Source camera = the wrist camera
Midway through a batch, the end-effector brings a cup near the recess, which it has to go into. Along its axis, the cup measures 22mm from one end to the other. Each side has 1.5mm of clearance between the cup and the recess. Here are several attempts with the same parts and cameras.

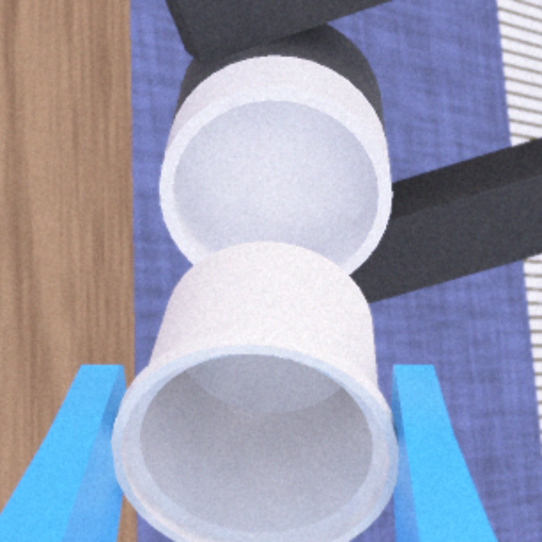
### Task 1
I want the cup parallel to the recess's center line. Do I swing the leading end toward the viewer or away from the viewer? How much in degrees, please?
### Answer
0°

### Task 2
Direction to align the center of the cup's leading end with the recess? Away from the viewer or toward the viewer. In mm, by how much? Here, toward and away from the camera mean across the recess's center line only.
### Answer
toward, 3.2 mm

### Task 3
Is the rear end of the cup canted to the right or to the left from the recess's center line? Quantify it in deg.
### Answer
left, 2°
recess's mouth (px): (275, 198)
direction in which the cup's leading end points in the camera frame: [0.03, -0.62, 0.78]
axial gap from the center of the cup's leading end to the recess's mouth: 25.3 mm

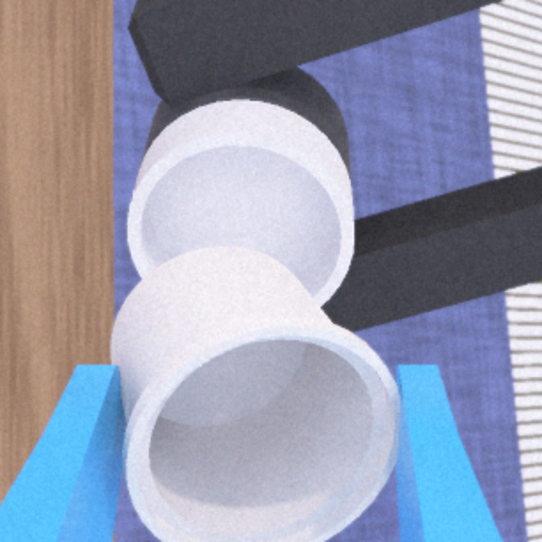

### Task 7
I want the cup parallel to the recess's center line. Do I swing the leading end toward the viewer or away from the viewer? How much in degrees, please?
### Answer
toward, 7°

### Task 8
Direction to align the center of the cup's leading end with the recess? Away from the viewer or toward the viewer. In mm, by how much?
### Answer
away, 1.4 mm

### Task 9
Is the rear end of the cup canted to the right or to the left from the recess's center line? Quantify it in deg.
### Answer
right, 17°
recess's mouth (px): (241, 239)
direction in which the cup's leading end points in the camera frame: [-0.31, -0.54, 0.78]
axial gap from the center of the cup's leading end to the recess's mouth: 25.6 mm

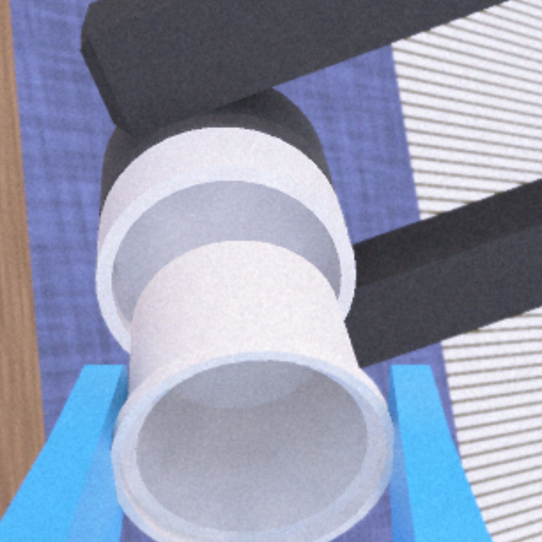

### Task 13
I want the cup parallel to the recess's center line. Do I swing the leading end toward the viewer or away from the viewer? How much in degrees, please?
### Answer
away, 2°

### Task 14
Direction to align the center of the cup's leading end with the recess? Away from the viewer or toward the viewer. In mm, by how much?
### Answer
toward, 2.2 mm

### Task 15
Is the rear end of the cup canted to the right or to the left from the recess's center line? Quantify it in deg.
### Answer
0°
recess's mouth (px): (227, 285)
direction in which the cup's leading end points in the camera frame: [-0.13, -0.65, 0.75]
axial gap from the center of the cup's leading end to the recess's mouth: 6.0 mm
